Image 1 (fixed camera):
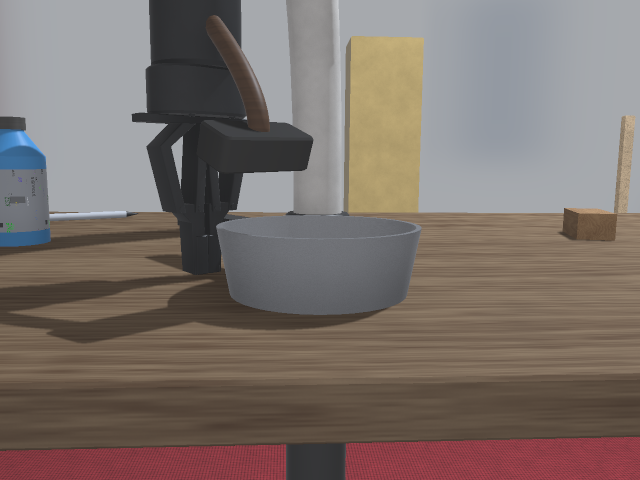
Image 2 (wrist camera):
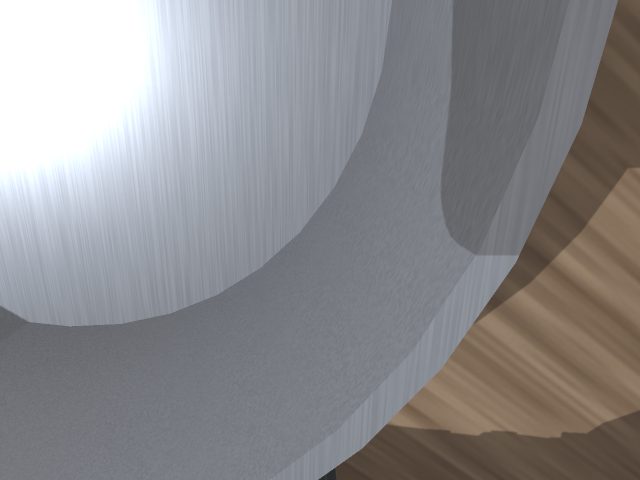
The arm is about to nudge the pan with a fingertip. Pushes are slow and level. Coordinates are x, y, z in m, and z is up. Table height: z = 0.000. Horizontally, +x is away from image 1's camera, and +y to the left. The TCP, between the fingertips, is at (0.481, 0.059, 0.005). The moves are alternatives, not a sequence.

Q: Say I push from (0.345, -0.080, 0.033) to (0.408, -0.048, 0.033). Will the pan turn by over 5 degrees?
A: No

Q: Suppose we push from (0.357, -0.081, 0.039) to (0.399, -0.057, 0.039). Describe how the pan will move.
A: It slides along with almost no turn.

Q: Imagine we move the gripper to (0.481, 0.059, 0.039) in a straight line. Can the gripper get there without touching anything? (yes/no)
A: yes

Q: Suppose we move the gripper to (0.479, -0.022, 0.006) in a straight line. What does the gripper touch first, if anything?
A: The pan

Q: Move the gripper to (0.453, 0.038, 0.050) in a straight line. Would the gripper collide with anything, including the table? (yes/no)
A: yes
